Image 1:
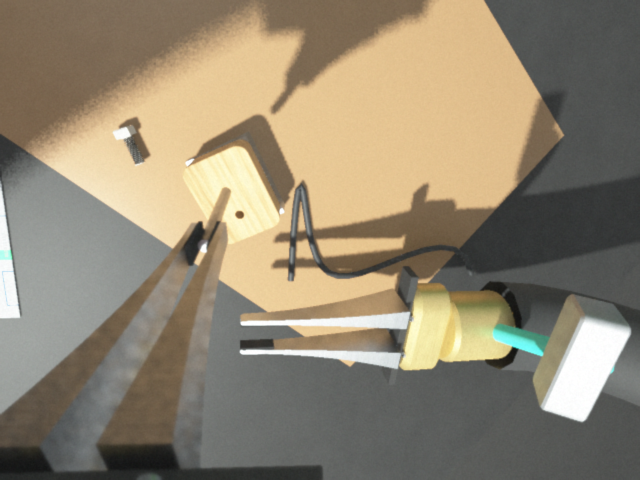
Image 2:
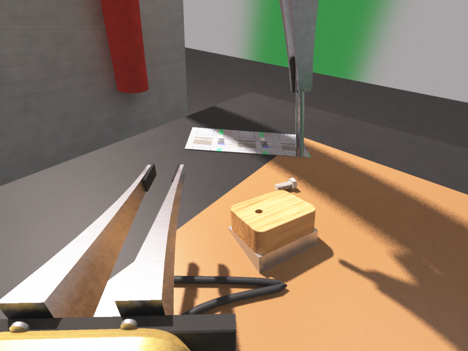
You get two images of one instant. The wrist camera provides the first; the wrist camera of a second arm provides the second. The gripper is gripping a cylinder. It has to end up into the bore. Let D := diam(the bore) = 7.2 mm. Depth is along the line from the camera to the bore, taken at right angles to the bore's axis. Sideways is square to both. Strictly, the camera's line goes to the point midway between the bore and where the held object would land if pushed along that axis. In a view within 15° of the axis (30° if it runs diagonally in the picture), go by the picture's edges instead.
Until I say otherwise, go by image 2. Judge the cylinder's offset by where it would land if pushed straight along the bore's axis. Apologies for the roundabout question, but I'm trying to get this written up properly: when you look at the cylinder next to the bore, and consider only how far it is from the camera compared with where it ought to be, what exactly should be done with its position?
Move it closer to the camera
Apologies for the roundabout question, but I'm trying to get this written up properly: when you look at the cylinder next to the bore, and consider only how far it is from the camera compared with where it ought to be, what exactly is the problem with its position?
It's too far from the camera
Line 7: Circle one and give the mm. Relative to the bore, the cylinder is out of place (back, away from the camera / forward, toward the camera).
Back, away from the camera, 10 mm
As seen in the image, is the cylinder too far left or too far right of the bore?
Too far right
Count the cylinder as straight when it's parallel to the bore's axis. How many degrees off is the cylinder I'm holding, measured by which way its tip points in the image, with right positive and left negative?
2.9°
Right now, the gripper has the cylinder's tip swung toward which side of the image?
Right
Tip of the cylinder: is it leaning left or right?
Right.
